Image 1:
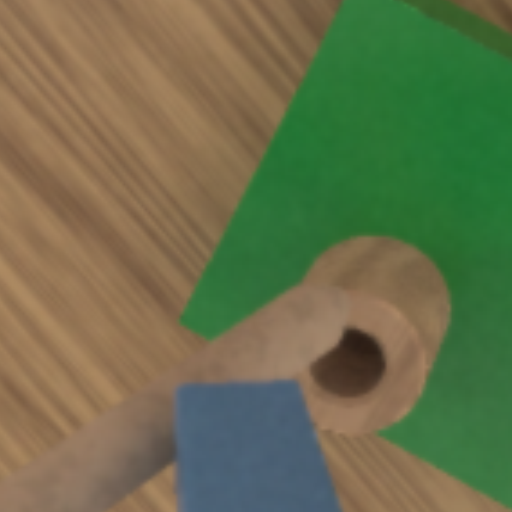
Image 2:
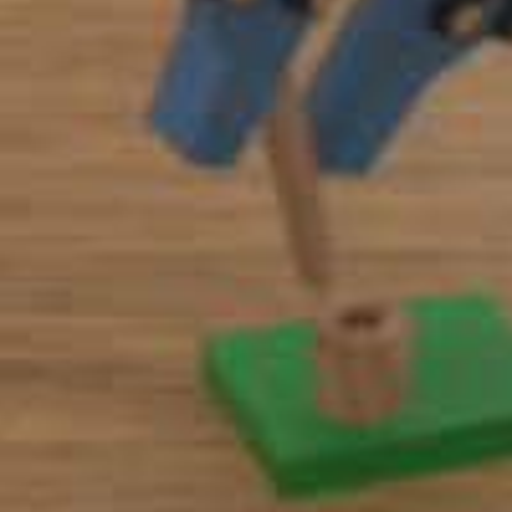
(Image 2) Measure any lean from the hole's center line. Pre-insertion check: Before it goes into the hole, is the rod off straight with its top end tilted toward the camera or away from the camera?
Its top end is tilted 19.7° toward the camera.
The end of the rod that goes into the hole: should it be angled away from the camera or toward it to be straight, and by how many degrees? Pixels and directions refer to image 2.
Toward the camera, 19.7°
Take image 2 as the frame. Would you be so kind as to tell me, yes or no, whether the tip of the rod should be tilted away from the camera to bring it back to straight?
No
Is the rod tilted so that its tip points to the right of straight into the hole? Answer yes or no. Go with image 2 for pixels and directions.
yes
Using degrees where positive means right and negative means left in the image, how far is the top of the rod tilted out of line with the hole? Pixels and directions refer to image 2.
-10.9°
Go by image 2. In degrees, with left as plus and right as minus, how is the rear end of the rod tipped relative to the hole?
+10.9°
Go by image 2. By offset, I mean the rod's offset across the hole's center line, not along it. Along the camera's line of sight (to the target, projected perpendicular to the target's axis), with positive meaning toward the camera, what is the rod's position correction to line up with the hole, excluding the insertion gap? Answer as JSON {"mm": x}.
{"mm": 4}
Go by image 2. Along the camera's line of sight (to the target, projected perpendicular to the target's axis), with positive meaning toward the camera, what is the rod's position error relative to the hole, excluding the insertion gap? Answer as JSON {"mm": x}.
{"mm": -4}
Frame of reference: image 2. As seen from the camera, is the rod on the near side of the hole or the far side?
far
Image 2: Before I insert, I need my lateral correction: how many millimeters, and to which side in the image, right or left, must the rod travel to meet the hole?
6 mm, right
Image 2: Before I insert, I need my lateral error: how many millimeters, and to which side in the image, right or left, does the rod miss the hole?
6 mm, left
